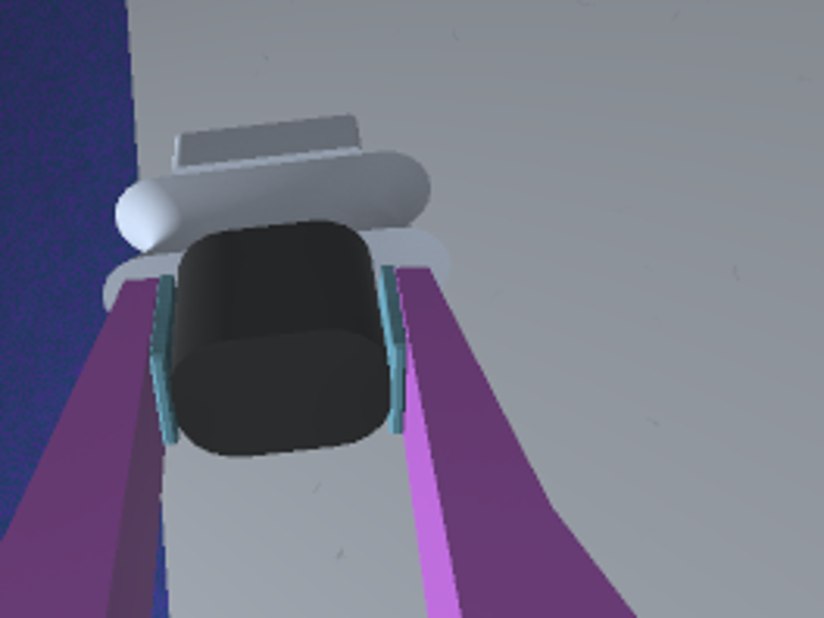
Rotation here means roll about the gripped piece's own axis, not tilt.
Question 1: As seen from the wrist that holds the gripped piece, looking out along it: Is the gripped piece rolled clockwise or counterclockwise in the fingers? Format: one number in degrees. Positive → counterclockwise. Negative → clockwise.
4.5
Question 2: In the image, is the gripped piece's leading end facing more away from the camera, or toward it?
away
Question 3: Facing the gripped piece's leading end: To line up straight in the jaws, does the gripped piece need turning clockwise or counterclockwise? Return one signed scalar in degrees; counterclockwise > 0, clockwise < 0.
4.5
